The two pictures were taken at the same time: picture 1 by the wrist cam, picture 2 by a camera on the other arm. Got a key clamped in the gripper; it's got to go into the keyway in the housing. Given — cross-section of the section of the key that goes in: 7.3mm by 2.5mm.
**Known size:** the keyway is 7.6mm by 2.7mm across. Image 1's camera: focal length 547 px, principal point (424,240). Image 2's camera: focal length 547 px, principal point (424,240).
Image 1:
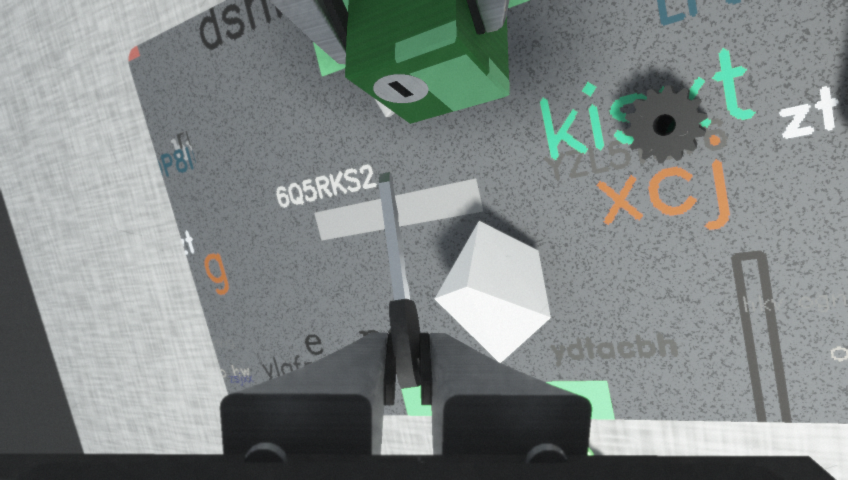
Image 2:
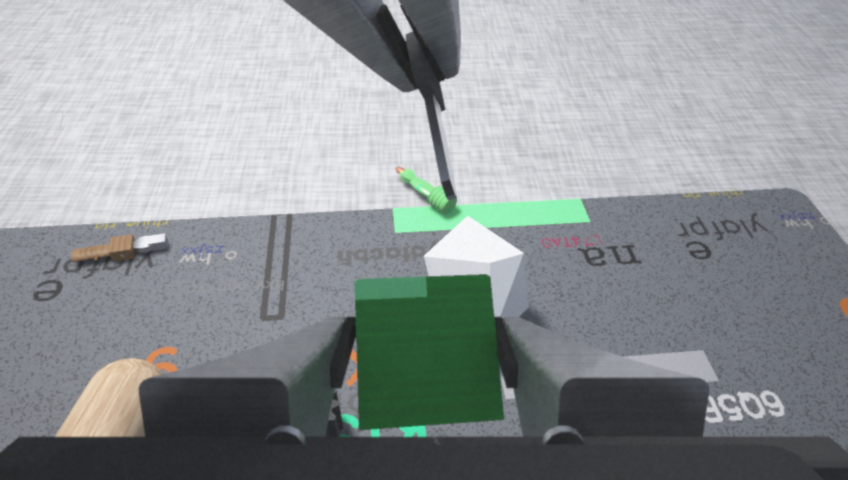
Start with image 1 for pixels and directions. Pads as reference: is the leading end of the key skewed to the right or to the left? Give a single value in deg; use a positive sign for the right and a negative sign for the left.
-9
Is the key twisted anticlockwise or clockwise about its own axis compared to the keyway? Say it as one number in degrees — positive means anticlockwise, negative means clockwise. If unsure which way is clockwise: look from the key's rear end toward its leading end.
-24
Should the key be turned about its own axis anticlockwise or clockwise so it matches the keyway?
Anticlockwise
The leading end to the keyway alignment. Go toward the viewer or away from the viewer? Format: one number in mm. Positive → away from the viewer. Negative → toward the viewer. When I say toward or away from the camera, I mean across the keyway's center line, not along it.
-1
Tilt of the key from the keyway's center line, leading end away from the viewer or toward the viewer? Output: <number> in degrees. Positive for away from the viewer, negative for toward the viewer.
-4
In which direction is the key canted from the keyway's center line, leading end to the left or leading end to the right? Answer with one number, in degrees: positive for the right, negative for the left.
-9
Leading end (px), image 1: (385,174)
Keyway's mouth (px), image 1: (400,89)
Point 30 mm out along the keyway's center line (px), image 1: (398,207)
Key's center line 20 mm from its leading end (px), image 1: (396,257)
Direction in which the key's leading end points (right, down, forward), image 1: [-0.14, -0.97, 0.18]
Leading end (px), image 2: (451,197)
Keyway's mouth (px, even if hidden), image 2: (443,284)
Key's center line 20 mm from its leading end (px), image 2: (437,130)
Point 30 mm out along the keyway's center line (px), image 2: (435,167)
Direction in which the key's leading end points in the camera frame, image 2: [0.16, 0.91, -0.39]
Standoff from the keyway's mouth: 22 mm
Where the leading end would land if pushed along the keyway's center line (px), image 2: (458,282)
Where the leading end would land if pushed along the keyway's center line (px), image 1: (387,91)
